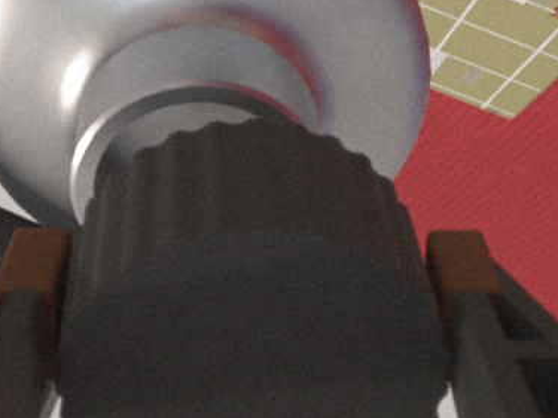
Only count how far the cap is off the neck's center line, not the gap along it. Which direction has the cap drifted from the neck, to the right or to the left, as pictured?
It has drifted to the right.

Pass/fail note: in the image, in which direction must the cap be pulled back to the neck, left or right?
Left

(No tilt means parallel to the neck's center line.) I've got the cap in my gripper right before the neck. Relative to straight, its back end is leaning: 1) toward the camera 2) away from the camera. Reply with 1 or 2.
1

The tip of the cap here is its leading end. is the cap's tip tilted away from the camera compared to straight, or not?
yes

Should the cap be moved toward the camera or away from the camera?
away from the camera
